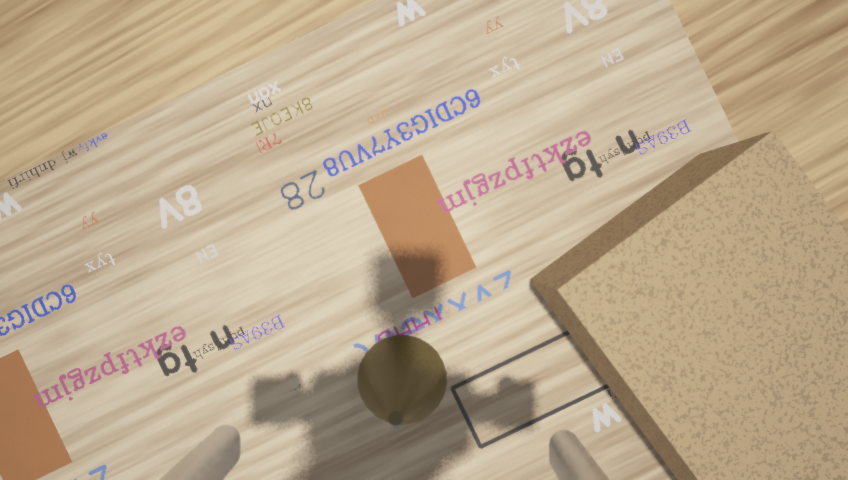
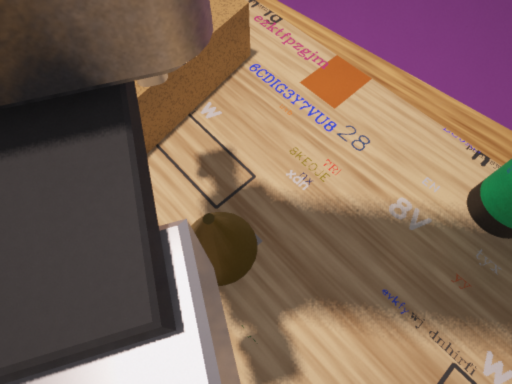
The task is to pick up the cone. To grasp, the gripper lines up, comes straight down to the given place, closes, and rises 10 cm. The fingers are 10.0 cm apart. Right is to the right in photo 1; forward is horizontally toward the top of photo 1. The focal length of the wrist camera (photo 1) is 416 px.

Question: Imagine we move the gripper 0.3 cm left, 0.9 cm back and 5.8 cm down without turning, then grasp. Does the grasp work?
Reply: Yes.

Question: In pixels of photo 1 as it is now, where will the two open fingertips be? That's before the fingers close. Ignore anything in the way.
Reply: [290, 402] and [506, 406]
